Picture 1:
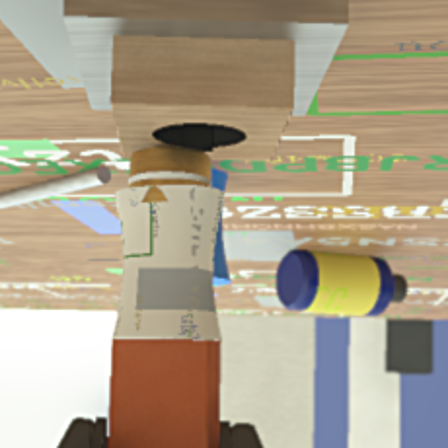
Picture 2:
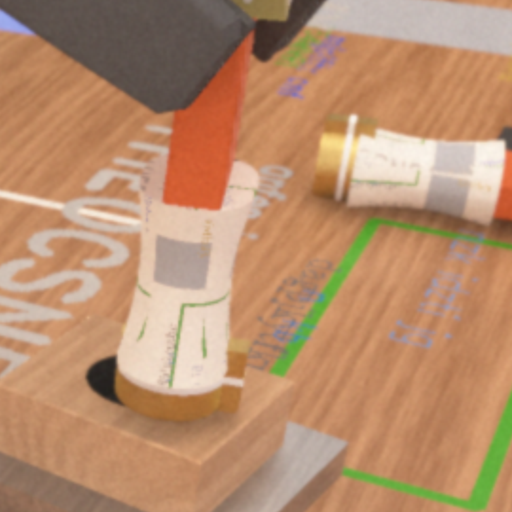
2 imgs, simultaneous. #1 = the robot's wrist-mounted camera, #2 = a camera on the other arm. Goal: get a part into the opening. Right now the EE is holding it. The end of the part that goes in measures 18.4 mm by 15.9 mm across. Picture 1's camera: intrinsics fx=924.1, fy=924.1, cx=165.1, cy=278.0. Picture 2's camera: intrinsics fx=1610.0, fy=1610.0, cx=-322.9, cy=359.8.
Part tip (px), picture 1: [170, 156]
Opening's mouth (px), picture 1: [199, 136]
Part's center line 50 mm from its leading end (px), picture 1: [163, 416]
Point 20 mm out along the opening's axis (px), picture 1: [196, 241]
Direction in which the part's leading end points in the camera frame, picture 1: [0.03, -0.99, 0.11]
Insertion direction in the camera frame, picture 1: [0.03, -0.99, 0.11]
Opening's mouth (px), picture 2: [143, 381]
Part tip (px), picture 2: [167, 395]
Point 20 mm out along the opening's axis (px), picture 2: [157, 268]
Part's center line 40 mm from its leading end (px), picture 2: [203, 151]
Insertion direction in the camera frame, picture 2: [0.03, 0.87, 0.49]
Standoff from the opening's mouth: 0.2 cm
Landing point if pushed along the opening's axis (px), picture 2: [165, 409]
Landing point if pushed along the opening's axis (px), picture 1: [171, 144]

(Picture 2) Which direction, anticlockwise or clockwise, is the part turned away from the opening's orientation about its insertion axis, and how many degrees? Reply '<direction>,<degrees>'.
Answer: anticlockwise,21

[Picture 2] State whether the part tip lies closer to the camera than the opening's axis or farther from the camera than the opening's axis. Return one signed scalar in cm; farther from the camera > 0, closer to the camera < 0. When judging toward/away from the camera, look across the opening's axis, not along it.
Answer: -0.8

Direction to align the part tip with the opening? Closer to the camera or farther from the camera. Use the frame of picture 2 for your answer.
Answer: Farther

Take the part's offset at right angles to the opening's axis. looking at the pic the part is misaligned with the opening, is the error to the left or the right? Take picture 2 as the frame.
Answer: to the right

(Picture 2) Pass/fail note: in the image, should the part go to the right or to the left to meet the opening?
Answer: To the left
